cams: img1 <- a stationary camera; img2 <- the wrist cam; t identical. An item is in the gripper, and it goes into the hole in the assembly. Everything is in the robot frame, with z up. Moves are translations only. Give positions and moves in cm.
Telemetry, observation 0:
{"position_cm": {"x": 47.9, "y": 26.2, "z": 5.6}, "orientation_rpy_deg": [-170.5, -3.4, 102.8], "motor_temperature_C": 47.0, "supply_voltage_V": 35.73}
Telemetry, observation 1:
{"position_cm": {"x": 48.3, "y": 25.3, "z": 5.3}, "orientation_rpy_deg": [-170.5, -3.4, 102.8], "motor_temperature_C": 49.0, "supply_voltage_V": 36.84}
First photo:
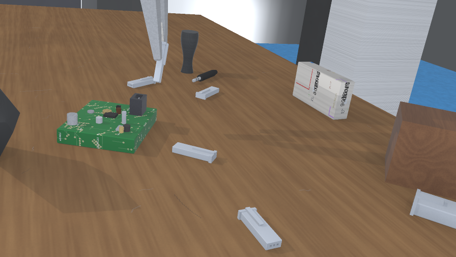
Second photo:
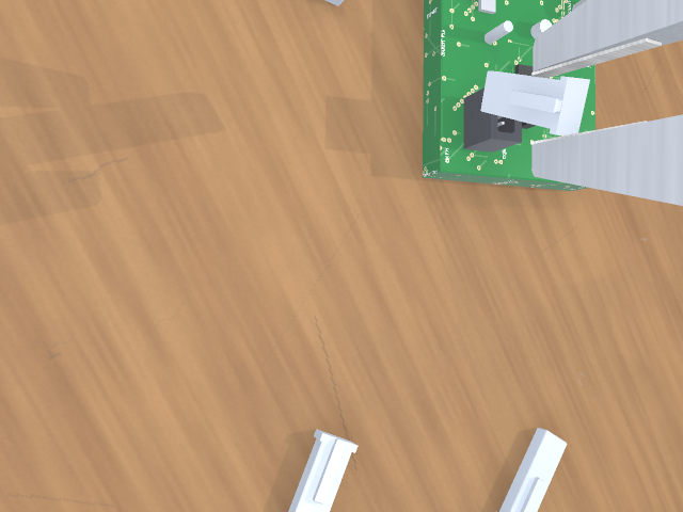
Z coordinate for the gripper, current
5.3 cm

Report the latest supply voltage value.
36.84 V

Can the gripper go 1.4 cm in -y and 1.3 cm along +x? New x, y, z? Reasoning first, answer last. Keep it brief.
Now at {"x": 48.3, "y": 25.3, "z": 5.3}
Move by {"x": 1.3, "y": -1.4, "z": 0.0}
x: 48.3 + 1.3 = 49.6
y: 25.3 - 1.4 = 23.9
z: 5.3 + 0.0 = 5.3
=> {"x": 49.6, "y": 23.9, "z": 5.3}
